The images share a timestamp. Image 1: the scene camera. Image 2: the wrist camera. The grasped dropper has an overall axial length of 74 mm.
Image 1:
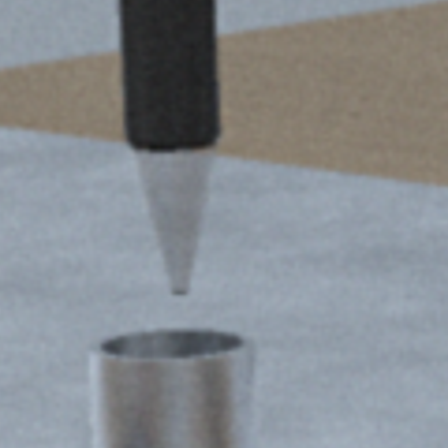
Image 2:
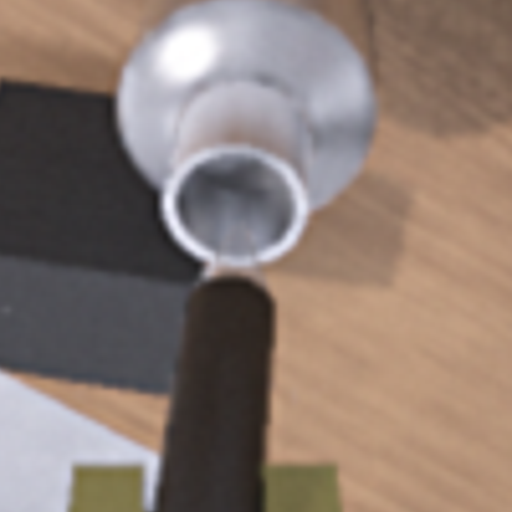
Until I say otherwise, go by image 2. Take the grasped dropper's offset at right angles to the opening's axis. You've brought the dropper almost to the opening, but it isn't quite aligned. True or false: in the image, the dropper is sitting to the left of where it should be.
False

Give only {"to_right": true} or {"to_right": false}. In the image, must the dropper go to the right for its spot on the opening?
{"to_right": false}

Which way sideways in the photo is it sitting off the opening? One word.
right
